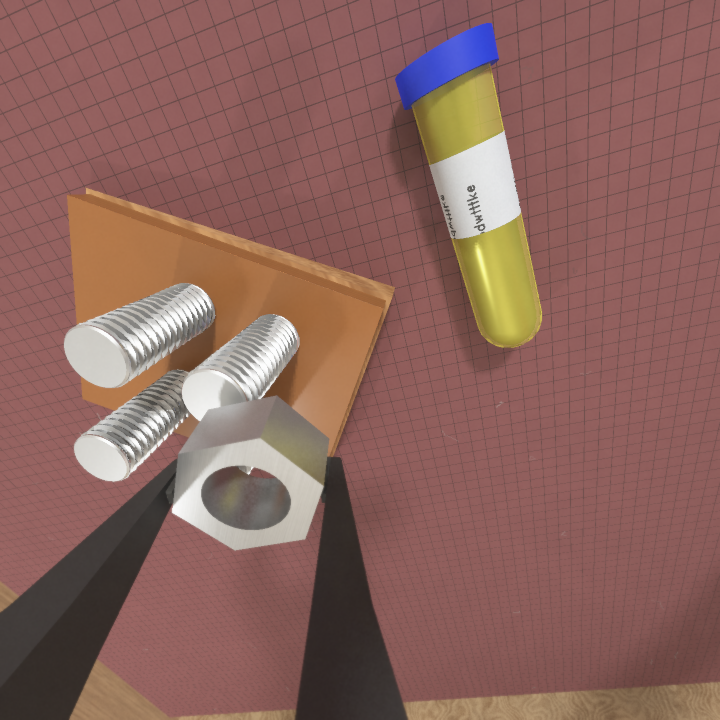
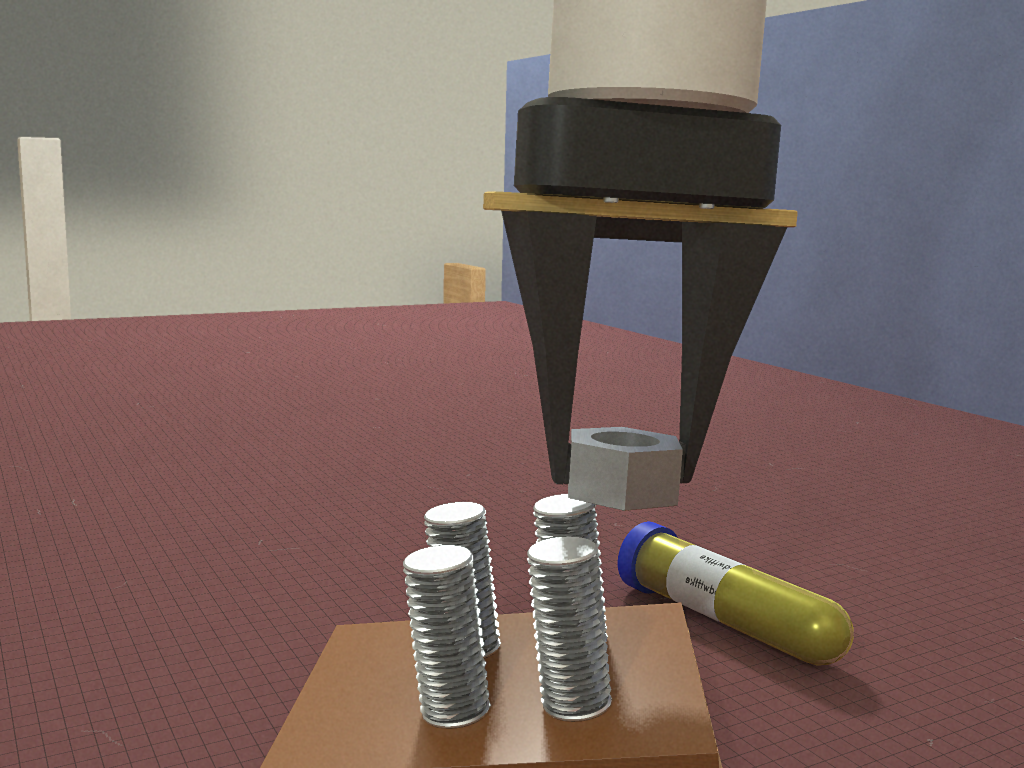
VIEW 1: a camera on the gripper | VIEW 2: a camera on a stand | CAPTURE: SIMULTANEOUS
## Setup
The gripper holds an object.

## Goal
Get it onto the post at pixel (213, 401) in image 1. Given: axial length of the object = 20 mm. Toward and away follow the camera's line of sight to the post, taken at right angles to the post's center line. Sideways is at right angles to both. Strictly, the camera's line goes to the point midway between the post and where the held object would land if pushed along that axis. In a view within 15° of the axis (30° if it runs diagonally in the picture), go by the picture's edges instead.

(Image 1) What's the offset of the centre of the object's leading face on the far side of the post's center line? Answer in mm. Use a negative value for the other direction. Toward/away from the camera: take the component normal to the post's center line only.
0.5

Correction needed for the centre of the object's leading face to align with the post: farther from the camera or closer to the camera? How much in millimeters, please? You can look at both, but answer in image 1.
Closer, 0.5 mm

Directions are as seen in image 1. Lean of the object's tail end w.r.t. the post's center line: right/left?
Right
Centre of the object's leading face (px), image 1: [264, 450]
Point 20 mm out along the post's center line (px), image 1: [175, 439]
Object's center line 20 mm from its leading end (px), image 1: [246, 498]
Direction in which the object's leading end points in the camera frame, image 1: [0.00, -0.44, 0.90]
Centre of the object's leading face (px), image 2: [621, 494]
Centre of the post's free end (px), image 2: [564, 503]
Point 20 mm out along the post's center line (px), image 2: [559, 451]
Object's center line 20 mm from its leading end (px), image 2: [625, 439]
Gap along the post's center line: 4.5 mm
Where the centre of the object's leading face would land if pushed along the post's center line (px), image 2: [622, 505]
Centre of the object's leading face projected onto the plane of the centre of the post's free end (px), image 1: [269, 441]

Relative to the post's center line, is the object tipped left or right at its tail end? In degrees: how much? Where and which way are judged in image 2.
Right, 9°

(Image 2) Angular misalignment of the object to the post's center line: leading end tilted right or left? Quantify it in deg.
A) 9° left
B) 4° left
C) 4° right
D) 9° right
A
